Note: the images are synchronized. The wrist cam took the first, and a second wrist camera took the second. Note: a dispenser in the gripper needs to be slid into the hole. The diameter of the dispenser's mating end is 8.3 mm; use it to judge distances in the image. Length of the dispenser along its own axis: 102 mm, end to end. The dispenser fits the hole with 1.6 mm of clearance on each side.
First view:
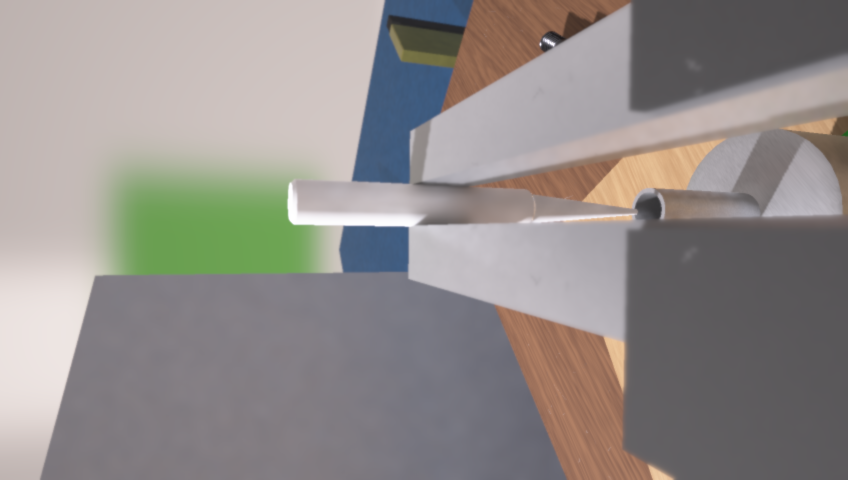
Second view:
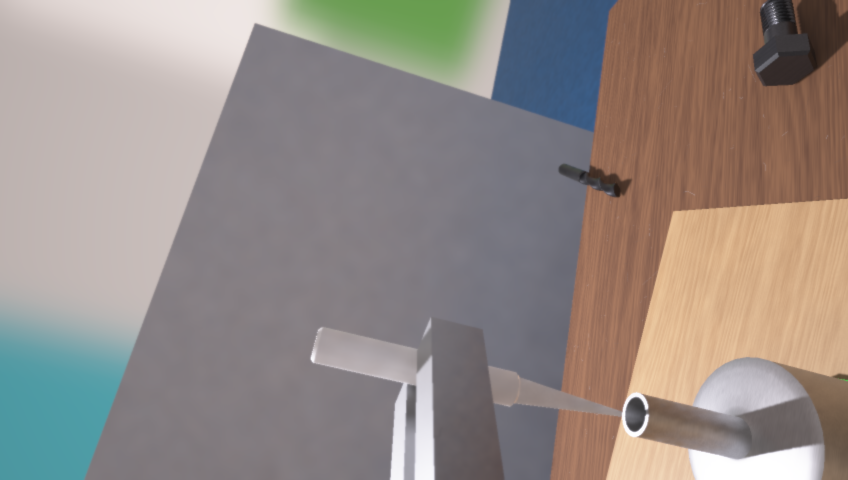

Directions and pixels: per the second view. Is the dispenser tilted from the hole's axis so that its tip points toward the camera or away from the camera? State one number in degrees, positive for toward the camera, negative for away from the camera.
0
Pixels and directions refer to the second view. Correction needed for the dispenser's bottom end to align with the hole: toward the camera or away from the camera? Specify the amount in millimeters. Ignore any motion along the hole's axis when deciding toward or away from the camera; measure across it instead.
0.2 mm away
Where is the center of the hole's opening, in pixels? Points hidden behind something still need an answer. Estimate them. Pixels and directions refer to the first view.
(647, 210)
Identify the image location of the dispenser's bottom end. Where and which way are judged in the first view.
(635, 211)
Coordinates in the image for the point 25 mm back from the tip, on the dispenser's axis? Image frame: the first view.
(565, 209)
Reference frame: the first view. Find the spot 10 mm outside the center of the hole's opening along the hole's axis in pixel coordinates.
(621, 209)
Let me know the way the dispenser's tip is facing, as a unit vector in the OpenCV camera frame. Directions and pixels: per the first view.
[0.94, 0.01, 0.33]
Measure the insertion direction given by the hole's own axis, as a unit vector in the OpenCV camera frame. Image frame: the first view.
[0.94, 0.01, 0.33]
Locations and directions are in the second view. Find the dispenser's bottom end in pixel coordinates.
(620, 413)
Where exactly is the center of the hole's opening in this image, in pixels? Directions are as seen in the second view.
(635, 414)
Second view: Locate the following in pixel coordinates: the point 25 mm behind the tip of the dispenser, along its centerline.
(551, 398)
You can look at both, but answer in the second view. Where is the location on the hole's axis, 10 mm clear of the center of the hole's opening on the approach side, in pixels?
(607, 407)
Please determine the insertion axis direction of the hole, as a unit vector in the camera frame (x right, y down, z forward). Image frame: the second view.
[0.95, 0.26, 0.16]
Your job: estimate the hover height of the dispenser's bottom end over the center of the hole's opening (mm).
5.2
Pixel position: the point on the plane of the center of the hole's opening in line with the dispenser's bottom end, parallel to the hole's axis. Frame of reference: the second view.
(634, 417)
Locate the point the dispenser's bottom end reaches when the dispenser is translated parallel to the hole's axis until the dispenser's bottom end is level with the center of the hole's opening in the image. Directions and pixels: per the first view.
(649, 212)
